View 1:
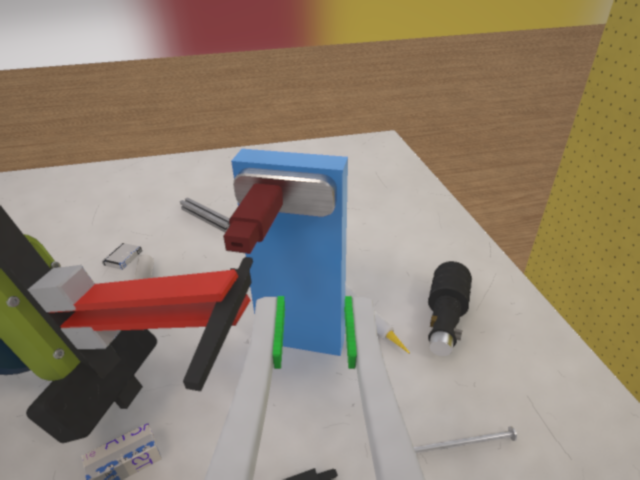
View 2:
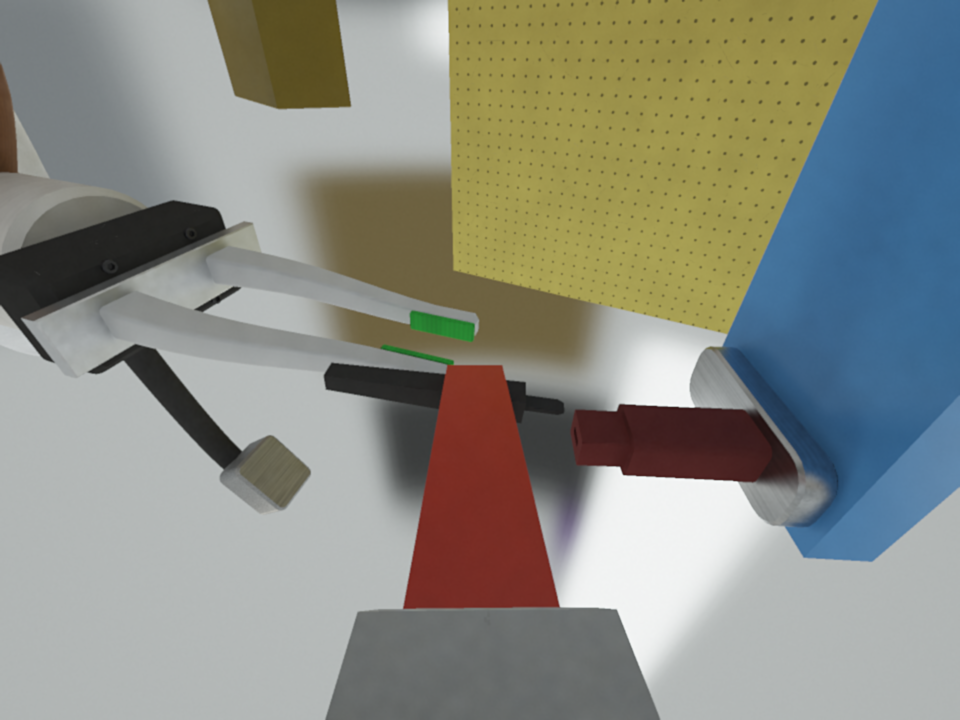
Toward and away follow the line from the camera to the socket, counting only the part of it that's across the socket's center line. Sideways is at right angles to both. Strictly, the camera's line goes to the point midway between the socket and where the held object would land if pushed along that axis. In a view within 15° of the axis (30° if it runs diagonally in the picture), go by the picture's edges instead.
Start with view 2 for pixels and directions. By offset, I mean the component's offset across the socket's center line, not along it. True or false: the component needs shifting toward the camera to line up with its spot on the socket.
True
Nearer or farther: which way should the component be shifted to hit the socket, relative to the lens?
Nearer
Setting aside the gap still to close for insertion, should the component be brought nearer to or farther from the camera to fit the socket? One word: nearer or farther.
nearer
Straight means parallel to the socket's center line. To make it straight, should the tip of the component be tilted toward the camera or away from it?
The tip should be tilted 2° toward the camera.
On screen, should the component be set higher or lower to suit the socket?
lower
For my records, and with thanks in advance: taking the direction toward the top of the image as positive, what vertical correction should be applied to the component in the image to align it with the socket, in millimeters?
-7.2 mm
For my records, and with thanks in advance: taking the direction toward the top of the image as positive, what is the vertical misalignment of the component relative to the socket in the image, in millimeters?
+7.2 mm
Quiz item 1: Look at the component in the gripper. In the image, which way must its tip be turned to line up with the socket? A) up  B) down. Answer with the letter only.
A
